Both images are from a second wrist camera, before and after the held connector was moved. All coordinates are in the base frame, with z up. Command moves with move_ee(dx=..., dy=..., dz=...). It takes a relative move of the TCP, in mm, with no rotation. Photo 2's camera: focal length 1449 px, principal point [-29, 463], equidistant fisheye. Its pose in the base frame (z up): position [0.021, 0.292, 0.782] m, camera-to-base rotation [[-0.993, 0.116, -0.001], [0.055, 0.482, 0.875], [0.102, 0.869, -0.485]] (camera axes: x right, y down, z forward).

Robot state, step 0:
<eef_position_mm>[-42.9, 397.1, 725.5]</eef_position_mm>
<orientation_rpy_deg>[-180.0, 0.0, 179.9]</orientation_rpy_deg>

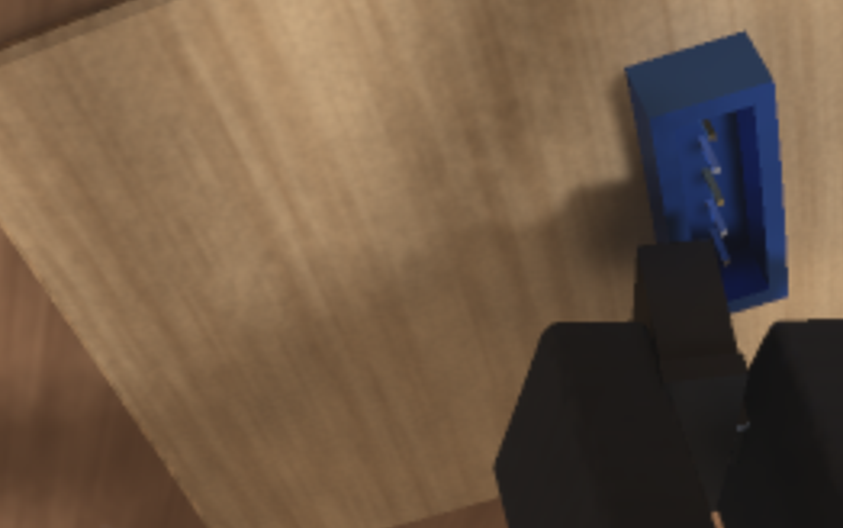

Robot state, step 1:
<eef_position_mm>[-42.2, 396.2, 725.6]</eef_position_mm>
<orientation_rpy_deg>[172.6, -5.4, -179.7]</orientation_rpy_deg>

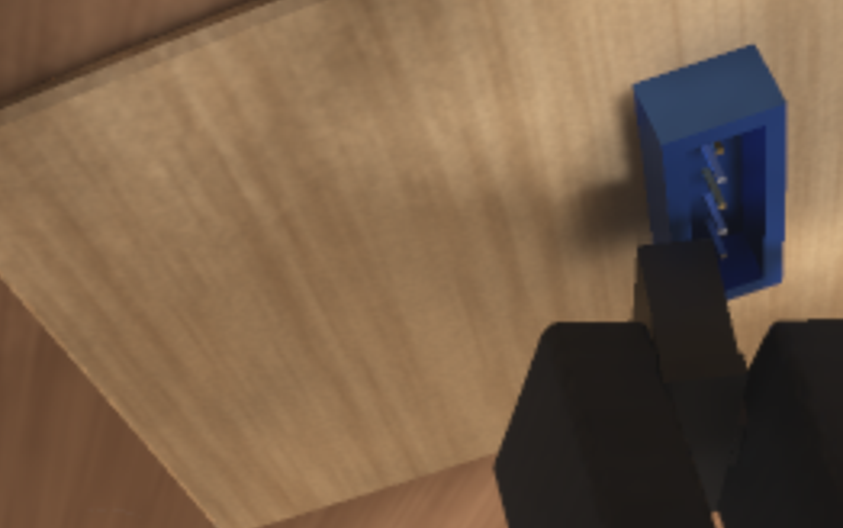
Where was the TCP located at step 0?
[-42.9, 397.1, 725.5]

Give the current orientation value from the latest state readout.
[172.6, -5.4, -179.7]
